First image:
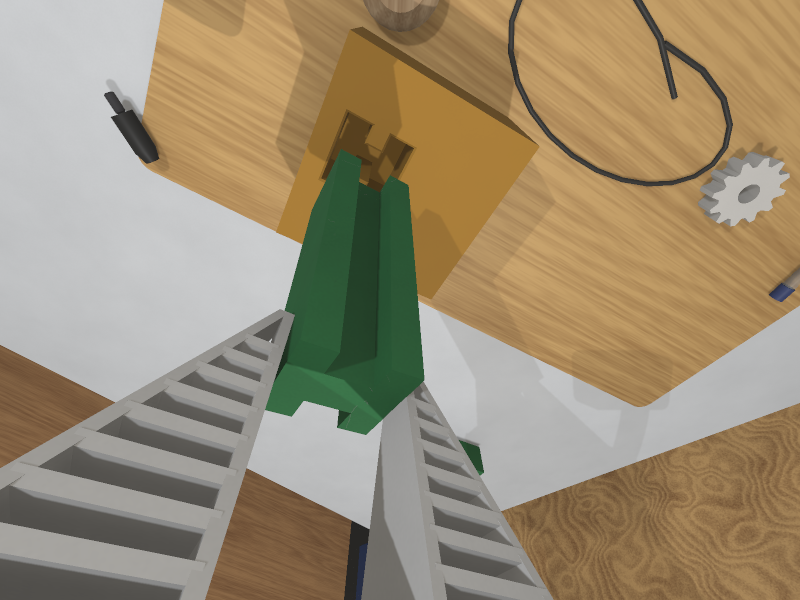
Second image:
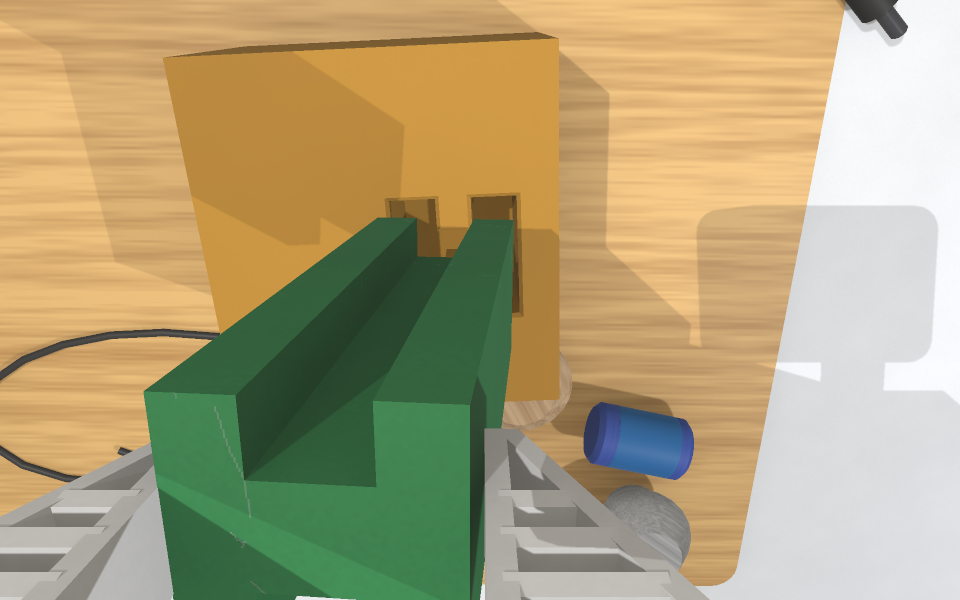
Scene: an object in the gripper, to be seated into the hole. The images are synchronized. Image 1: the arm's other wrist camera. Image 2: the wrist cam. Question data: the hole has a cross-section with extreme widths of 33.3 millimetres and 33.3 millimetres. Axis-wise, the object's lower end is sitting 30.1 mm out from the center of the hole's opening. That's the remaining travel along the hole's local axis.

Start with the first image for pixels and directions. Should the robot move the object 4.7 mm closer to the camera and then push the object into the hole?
Not yet. Tilt the object's tail end 3.4 degrees left and 7.0 degrees closer to the camera, pivoting on its tip. Turn it 2.6 degrees counterclockwise, as seen from its tail end. Then make that move, and guide it straight in.
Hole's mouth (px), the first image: (366, 164)
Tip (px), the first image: (359, 197)
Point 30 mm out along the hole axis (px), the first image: (361, 186)
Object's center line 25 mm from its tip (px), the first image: (355, 231)
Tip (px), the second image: (445, 284)
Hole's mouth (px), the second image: (456, 259)
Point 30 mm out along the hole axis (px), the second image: (452, 302)
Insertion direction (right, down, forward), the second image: [0.00, -0.38, 0.92]
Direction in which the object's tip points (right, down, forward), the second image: [0.09, -0.28, 0.96]
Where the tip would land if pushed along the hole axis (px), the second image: (451, 243)
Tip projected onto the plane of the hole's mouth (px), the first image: (364, 173)
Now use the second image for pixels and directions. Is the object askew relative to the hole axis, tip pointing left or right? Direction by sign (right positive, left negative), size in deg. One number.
5.6
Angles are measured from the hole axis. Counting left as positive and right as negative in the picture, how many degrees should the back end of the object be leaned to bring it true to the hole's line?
-5.6°
